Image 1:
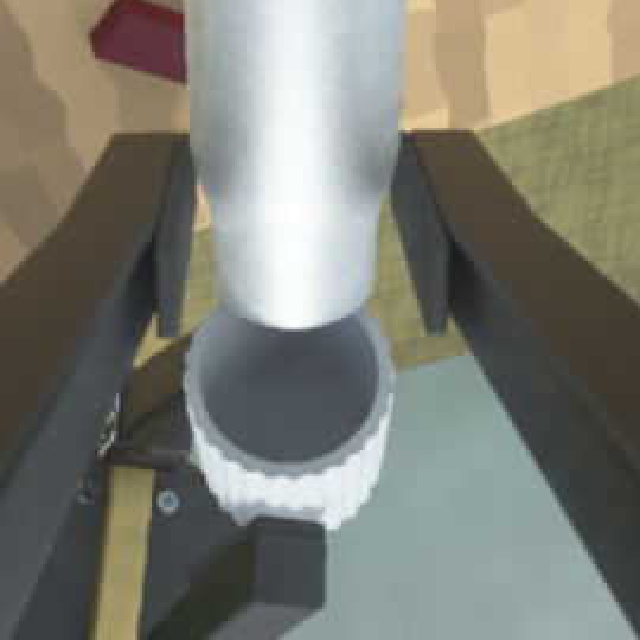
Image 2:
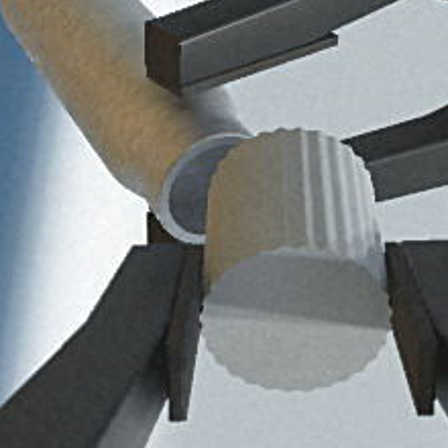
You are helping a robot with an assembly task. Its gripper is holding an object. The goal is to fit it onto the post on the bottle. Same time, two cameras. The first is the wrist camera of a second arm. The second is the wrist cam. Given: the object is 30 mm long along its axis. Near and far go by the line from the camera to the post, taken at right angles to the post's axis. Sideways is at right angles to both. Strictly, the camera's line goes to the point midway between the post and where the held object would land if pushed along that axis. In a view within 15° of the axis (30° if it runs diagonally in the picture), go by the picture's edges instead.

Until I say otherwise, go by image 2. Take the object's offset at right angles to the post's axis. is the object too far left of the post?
no
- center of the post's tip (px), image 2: (217, 190)
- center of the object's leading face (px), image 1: (288, 372)
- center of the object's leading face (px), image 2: (291, 197)
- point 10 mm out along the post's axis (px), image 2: (243, 222)
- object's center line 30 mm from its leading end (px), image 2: (296, 321)
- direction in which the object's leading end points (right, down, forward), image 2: [-0.05, -0.55, 0.84]
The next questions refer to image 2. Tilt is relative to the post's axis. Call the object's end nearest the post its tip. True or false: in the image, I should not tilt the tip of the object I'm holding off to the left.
False
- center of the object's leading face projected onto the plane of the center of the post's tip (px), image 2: (270, 174)
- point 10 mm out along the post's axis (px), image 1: (293, 334)
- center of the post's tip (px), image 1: (293, 275)
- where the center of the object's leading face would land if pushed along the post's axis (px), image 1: (289, 326)
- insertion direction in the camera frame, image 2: [-0.49, -0.49, 0.72]
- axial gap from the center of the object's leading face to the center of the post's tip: 7.5 mm
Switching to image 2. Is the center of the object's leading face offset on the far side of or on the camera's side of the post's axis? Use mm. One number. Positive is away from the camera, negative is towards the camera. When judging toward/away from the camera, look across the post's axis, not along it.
+5.0
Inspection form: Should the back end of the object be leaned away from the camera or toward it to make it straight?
The back end should be leaned 15° away from the camera.
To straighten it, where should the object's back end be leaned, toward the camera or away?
It should be leaned away from the camera.
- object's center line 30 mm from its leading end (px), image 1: (291, 443)
